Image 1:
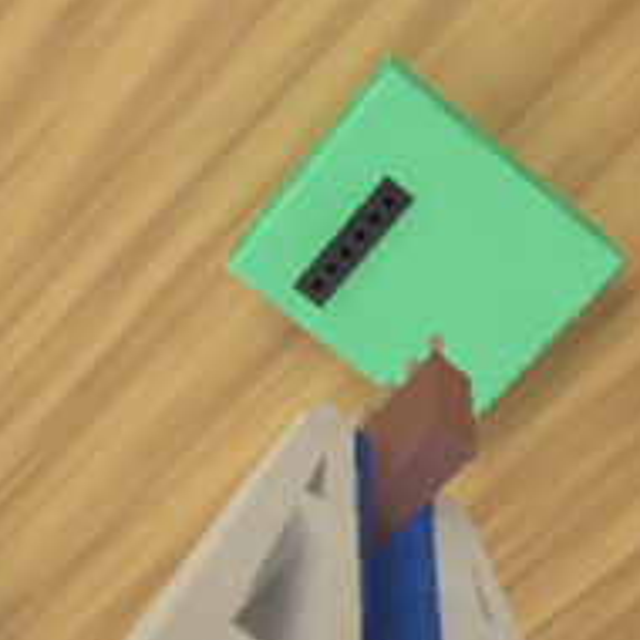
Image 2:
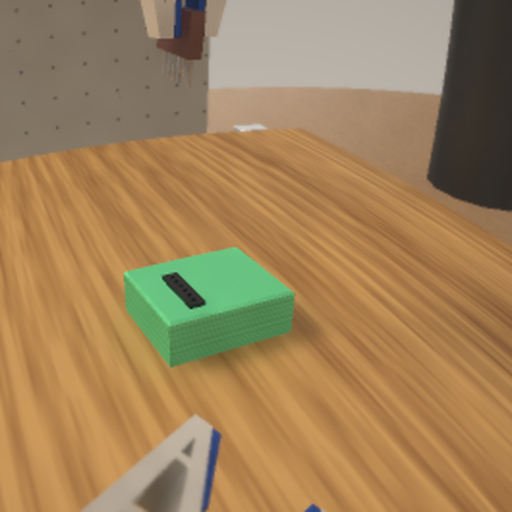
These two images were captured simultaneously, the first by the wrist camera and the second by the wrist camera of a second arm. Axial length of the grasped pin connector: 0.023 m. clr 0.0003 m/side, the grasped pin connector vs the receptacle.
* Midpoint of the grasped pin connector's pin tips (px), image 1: (379, 396)
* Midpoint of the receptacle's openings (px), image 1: (352, 244)
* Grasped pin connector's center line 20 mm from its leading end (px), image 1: (373, 502)
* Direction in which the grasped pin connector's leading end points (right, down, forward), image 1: [0.07, -0.45, 0.89]
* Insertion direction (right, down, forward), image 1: [0.04, -0.38, 0.92]
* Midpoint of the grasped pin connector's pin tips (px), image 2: (175, 81)
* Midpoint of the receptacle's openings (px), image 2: (183, 287)
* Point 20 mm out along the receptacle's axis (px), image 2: (182, 235)
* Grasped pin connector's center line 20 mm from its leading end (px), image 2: (181, 18)
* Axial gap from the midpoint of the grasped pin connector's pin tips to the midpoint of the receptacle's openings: 70 mm
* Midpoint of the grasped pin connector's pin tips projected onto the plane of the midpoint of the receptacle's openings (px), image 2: (176, 279)
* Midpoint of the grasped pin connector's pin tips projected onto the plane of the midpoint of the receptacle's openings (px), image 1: (380, 216)

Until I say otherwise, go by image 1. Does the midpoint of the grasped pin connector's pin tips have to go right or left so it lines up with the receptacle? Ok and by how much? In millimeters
Left, 4 mm

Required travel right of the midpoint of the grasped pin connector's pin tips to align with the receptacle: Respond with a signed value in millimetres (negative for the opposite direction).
-4

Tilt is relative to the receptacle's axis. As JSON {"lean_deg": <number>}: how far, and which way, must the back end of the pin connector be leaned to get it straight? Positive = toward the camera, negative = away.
{"lean_deg": 5}

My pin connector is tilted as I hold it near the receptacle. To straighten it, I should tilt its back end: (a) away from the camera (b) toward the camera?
b

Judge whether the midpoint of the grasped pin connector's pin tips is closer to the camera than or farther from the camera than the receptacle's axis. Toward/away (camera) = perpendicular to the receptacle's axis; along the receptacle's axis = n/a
Closer

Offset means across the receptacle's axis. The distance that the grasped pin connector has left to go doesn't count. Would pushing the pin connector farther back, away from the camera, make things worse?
No

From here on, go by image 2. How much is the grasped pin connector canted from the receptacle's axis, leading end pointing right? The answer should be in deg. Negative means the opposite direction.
-3

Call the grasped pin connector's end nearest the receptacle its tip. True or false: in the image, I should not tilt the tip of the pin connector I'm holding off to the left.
True
